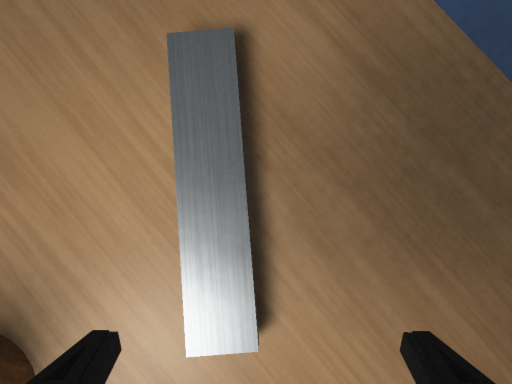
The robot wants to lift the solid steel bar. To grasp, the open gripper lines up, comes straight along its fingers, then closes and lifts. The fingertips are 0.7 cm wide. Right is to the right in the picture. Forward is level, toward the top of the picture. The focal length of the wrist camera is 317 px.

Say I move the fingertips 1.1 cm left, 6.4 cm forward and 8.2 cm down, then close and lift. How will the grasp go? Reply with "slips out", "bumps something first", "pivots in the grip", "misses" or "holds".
holds

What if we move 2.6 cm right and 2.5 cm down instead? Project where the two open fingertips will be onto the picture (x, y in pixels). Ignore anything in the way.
(228, 311) and (444, 311)

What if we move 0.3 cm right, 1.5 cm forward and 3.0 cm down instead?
(167, 264) and (371, 264)

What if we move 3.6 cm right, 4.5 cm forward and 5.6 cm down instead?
(259, 186) and (423, 186)

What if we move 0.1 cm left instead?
(118, 338) and (398, 339)
